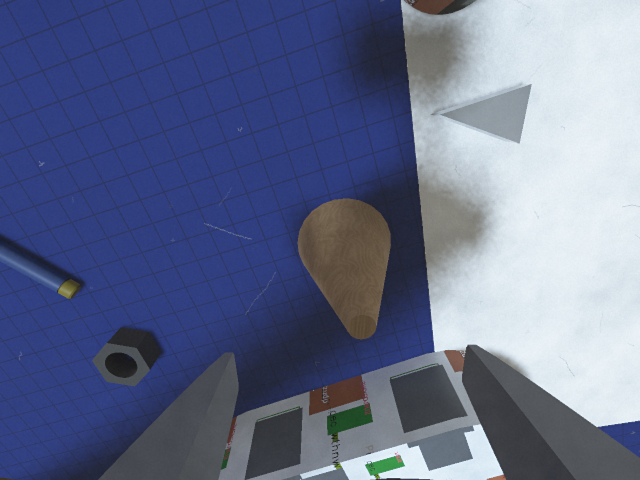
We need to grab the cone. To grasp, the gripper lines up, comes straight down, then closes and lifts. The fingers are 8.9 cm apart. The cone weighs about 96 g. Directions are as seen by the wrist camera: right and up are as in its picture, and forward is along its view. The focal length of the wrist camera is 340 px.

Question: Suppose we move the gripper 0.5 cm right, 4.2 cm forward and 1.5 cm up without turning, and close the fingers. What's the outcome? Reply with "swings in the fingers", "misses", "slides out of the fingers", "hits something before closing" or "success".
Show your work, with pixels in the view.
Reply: Open fingertips: (266, 309) and (440, 303)
Their height above the table: 8.4 cm
Way in: clear.
The fingers overlap it by 1.9 cm from their tips.
Width at the pads: 2.3 cm
Once gripped, the pads press on it about 15° from head-on.
Weight: about 96 g
Center of mass: (348, 261), 0.1 cm horizontally from the middle of where it's gripped
The pads can hold that.
Answer: success

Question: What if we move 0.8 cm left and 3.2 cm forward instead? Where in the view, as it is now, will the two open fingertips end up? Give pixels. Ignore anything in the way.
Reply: (236, 344) and (419, 338)
